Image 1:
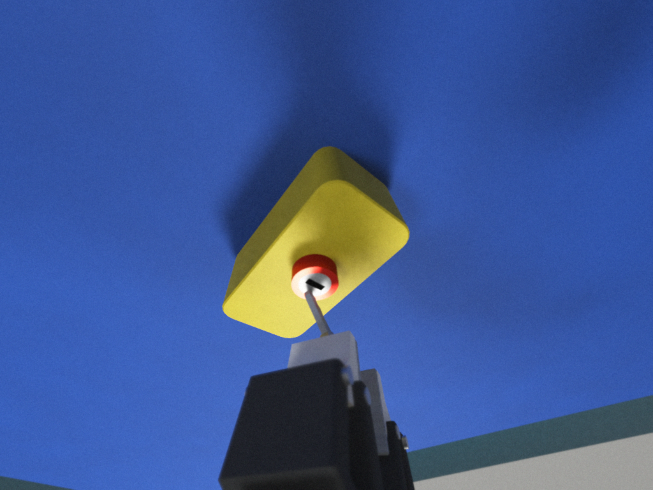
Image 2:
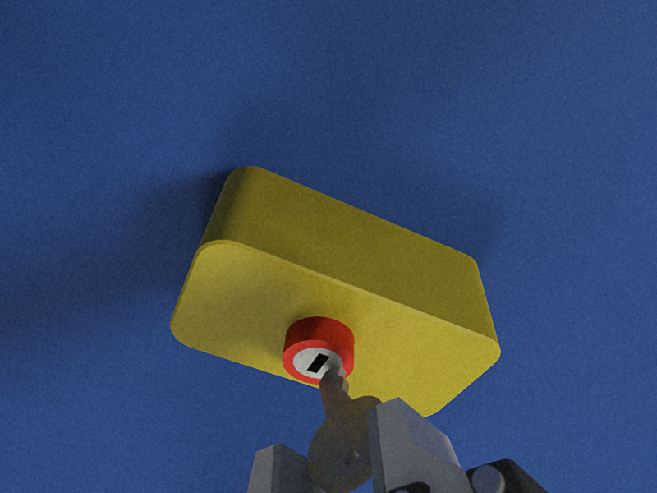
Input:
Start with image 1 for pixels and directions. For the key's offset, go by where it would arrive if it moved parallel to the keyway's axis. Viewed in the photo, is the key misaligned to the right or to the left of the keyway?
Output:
Left
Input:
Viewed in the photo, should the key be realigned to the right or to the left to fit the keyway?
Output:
Right
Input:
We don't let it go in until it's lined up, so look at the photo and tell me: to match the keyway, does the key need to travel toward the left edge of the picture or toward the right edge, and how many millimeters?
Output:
Toward the right edge, 3.5 mm
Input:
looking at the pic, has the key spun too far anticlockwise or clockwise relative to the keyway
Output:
clockwise
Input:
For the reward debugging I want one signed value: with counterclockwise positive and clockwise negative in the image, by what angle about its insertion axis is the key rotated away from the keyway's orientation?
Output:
-29°
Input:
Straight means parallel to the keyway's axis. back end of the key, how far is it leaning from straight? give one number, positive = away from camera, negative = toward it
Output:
+17°
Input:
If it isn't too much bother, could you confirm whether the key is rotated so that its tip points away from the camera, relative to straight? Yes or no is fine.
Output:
No
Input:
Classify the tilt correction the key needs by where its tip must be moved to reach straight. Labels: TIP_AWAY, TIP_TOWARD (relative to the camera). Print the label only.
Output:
TIP_AWAY
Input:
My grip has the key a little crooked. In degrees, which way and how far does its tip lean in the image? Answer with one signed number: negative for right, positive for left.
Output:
21°
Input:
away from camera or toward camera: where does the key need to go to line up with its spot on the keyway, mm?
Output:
toward camera, 3.3 mm
